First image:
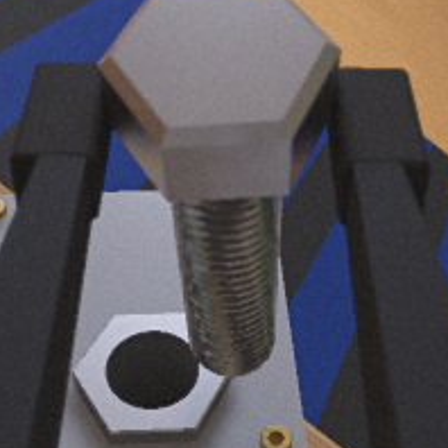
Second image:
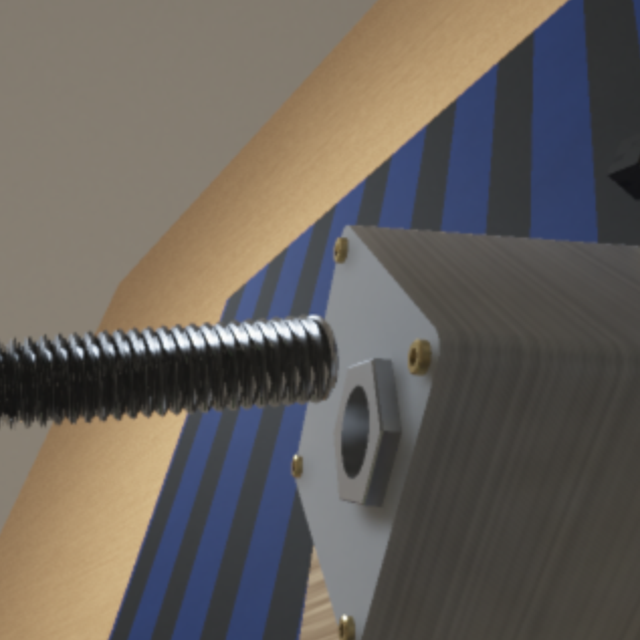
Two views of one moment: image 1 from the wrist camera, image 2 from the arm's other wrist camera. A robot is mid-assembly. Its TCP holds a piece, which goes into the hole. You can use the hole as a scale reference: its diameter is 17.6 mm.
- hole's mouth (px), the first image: (152, 368)
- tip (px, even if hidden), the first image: (232, 337)
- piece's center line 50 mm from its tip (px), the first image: (225, 187)
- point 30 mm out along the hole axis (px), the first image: (147, 256)
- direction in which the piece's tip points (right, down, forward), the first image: [0.05, 0.63, 0.78]
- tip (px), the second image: (319, 358)
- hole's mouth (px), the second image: (354, 432)
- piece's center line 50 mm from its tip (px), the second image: (40, 381)
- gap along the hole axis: 9.3 mm
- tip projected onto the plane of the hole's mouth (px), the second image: (372, 362)
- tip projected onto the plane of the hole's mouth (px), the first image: (231, 369)
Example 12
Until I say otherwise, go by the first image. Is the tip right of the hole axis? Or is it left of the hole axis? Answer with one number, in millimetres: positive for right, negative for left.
+14.6
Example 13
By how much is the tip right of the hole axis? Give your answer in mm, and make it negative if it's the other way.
+14.6
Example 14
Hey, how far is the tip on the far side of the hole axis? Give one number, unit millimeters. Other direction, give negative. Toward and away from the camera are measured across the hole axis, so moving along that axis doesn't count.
-0.3
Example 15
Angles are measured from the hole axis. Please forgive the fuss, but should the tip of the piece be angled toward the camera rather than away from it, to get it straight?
Yes
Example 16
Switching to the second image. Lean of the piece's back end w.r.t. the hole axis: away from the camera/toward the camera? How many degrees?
toward, 12°
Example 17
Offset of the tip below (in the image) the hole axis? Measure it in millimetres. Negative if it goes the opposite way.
-12.9
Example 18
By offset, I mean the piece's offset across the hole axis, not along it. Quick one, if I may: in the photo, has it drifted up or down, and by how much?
Up, 12.9 mm
